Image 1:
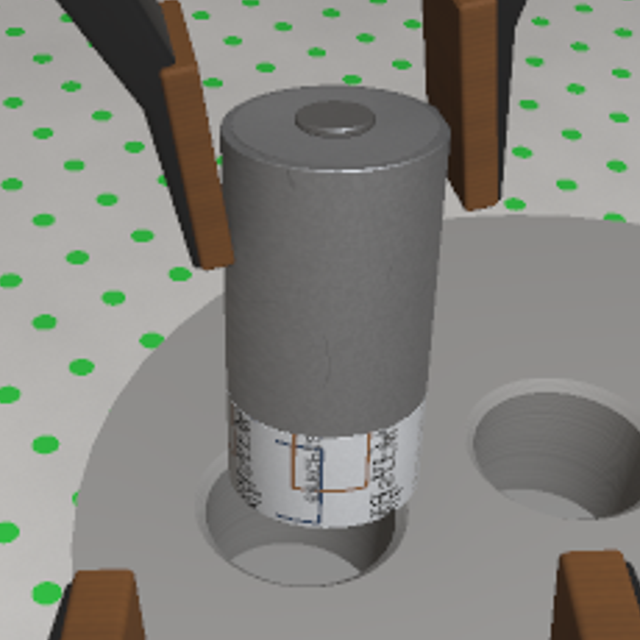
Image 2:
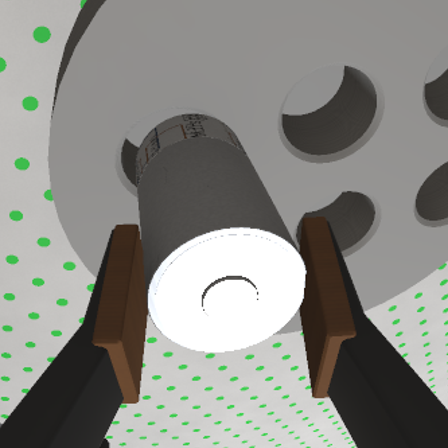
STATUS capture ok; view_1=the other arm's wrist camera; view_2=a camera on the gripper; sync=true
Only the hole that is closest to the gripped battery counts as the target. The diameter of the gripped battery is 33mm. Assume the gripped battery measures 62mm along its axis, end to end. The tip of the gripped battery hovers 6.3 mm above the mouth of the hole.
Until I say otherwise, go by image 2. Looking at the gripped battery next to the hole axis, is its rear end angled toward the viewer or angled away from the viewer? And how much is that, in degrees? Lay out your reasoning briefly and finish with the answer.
If it were straight, the gripped battery would be seen about 37° from end-on
It's seen about 27° from end-on
Its rear end leans 37 - 27 = 10° toward the viewer, so its tip points away from the viewer
Answer: 10 degrees toward
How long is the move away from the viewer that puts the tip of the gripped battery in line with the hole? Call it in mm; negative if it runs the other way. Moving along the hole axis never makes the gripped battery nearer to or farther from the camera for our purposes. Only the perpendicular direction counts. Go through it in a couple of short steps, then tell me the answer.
Image 2: tip at (190, 164), hole at (175, 159)
Image 1: tip at (323, 471), hole at (301, 505)
Let g be the gap along the axis, d the offset away from image 2's camera, and s the offset to the right in image 2
s ≈ 4.0 mm
In image 2 it looks 2.6 mm out along the axis: 0.58 g + 0.81 d - 0.02 s = 2.6
In image 1 it looks 6.2 mm out along the axis: 0.69 g - 0.67 d + 0.28 s = 6.2
Solving: g = 6.2 mm, d = -1.2 mm
Answer: 1.2
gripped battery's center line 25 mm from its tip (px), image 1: (327, 344)
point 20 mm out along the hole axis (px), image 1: (309, 421)
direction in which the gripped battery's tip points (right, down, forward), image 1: [0.01, 0.77, 0.64]
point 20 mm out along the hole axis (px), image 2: (185, 199)
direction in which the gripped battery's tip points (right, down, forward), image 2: [-0.11, -0.53, 0.84]
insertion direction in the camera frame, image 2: [-0.15, -0.67, 0.73]
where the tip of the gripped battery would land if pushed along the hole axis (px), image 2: (186, 153)
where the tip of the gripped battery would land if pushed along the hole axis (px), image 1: (320, 496)
